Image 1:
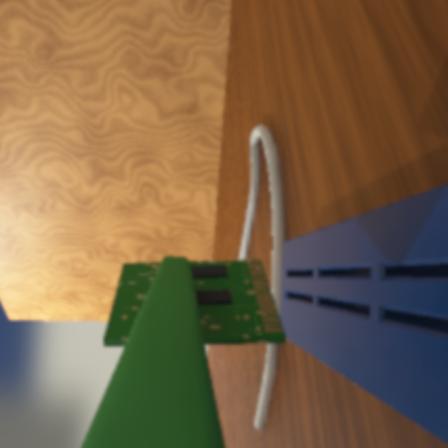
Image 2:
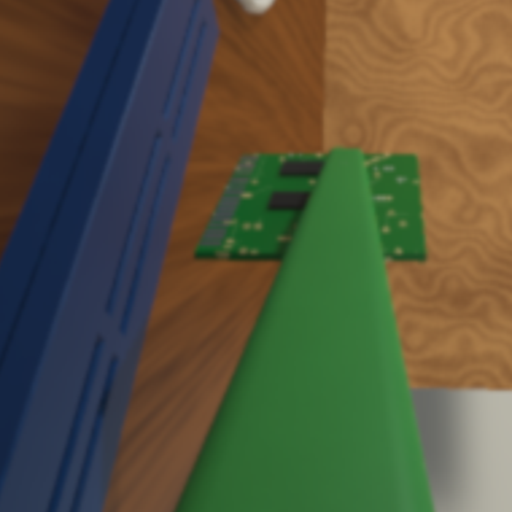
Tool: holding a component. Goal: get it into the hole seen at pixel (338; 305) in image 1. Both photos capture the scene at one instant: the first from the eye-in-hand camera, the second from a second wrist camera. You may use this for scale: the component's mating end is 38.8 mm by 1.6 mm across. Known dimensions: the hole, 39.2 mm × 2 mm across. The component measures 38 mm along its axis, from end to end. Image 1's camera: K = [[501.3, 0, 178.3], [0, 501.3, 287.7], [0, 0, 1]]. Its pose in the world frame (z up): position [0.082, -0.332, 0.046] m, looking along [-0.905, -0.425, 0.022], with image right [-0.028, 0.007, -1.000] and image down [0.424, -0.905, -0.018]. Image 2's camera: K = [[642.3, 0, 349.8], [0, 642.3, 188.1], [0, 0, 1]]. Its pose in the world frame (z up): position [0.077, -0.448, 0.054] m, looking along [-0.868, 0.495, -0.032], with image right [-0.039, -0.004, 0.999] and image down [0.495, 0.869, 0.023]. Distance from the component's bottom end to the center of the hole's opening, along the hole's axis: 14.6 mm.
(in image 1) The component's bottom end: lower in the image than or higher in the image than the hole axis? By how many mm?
Higher, 1.9 mm

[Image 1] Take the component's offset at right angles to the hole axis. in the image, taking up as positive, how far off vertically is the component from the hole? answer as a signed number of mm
+1.9 mm

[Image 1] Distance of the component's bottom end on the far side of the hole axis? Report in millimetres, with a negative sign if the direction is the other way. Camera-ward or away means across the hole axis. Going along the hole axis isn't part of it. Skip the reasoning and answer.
4.7

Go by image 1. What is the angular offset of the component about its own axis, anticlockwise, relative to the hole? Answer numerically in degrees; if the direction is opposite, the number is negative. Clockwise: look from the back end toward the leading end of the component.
-26

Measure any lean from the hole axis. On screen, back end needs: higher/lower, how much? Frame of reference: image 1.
Higher, 2°
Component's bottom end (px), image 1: (272, 295)
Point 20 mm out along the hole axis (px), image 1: (251, 303)
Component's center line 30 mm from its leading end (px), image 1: (147, 298)
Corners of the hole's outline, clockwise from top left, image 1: (317, 297), (369, 306), (369, 316), (317, 304)
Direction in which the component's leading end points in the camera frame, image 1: [1.00, -0.02, -0.02]
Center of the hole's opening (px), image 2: (137, 213)
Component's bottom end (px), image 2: (221, 200)
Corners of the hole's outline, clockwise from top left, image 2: (158, 130), (161, 137), (111, 313), (107, 308)
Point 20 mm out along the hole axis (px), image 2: (244, 216)
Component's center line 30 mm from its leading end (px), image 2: (378, 200)
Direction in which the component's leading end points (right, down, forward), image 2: [-1.00, 0.00, 0.06]
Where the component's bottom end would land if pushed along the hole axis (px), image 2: (145, 198)
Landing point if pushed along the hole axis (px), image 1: (333, 296)
